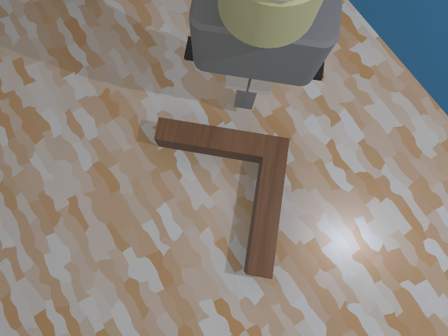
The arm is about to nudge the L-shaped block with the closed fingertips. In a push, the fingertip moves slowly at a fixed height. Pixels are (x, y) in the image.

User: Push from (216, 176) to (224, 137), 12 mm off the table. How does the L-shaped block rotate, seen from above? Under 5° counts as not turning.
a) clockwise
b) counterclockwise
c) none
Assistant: a
